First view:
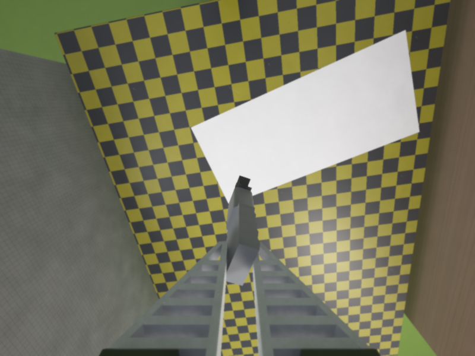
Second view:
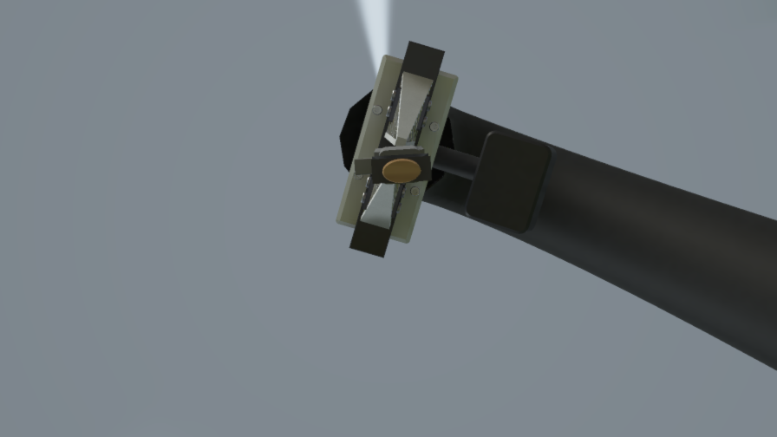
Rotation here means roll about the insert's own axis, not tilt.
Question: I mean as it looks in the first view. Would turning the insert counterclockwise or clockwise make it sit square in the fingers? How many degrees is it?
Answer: counterclockwise, 20°
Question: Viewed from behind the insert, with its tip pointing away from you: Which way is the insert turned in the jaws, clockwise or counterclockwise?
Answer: clockwise
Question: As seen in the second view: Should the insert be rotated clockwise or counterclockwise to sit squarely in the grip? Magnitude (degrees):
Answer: clockwise, 20°
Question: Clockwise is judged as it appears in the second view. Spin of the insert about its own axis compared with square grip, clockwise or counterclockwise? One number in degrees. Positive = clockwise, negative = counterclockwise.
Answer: -20
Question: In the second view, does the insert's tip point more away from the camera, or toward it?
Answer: toward
